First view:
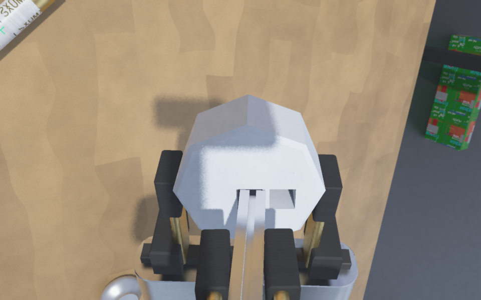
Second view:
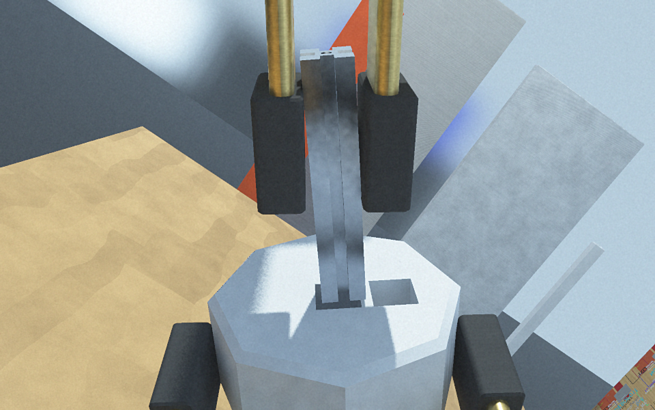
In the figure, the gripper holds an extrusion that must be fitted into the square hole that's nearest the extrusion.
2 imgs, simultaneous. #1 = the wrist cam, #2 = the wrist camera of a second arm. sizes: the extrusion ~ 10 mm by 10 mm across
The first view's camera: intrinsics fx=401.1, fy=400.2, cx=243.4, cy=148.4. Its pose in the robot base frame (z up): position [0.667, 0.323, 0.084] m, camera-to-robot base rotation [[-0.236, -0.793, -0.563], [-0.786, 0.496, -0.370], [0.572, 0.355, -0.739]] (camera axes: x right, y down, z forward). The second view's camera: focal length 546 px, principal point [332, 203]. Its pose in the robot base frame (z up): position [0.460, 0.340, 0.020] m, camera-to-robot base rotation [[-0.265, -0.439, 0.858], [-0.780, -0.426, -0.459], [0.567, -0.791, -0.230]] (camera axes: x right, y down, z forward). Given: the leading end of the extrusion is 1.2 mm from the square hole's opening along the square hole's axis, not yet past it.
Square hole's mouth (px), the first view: [249, 199]
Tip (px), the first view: [252, 199]
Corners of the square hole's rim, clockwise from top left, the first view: [236, 189], [262, 189], [262, 209], [237, 209]
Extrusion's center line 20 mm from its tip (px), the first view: [250, 237]
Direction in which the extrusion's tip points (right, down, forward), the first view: [0.07, -0.57, 0.82]
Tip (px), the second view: [342, 288]
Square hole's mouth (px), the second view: [337, 295]
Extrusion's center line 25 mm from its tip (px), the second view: [336, 192]
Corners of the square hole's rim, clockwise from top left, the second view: [314, 284], [357, 281], [361, 307], [316, 310]
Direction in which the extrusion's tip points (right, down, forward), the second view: [0.07, 0.89, 0.45]
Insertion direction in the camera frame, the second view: [0.03, 0.90, 0.43]
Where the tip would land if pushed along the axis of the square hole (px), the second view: [342, 292]
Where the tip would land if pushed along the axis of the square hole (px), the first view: [253, 197]
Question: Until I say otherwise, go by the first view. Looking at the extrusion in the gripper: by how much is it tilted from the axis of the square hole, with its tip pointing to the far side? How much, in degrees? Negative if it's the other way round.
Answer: -1
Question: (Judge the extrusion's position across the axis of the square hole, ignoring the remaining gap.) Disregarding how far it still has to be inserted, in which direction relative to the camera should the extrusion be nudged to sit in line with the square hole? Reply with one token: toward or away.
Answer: away
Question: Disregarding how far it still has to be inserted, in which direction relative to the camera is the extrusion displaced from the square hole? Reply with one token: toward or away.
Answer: toward
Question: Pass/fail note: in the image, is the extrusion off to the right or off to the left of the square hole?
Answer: Off to the right
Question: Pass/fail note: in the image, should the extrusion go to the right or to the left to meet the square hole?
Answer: To the left
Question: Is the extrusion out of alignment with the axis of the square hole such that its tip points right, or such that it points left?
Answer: Right
